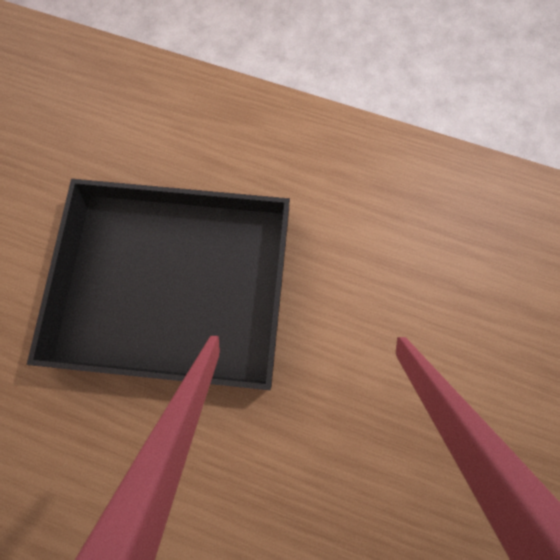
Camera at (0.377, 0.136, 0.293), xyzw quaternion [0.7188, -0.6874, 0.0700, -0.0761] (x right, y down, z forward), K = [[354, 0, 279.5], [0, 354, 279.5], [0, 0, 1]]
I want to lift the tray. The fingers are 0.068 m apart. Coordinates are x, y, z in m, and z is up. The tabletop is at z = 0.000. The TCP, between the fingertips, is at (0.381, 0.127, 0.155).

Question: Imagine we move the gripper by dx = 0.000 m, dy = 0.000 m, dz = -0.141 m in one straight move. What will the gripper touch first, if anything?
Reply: Nothing

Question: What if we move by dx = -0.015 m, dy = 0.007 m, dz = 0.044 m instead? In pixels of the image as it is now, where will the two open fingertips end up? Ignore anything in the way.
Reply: (156, 399) and (424, 400)

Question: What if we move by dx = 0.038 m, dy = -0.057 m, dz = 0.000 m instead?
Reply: (367, 256) and (536, 256)

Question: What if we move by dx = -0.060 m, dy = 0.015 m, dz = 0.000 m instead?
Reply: (161, 517) and (355, 518)

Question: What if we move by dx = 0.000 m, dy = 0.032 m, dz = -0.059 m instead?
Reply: (180, 344) and (304, 345)
